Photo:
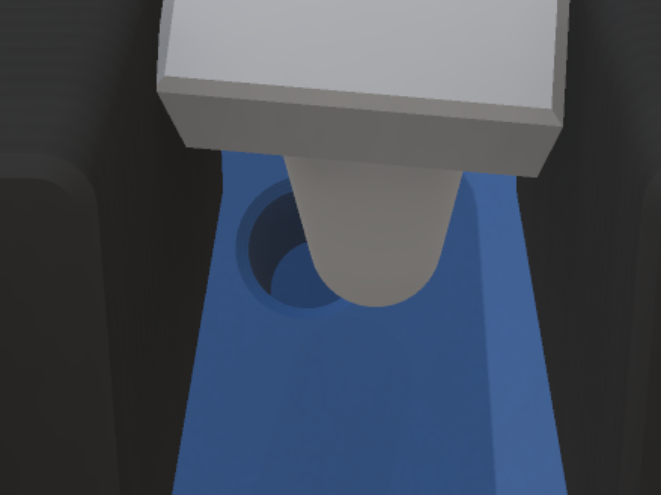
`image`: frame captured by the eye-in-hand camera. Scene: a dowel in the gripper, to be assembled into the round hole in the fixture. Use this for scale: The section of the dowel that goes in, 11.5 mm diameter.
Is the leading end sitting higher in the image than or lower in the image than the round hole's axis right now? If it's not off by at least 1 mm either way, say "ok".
lower
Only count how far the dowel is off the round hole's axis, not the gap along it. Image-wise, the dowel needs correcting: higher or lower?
Higher
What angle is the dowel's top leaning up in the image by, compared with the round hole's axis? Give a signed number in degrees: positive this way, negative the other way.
0
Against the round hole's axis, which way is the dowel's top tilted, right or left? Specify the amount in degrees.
0°
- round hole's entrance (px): [307, 246]
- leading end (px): [375, 239]
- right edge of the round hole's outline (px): [367, 246]
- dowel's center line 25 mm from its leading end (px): [375, 186]
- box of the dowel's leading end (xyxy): [309, 174, 441, 306]
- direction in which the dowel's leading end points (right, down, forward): [0.00, 0.31, 0.95]
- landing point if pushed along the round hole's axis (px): [377, 274]
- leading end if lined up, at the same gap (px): [295, 207]
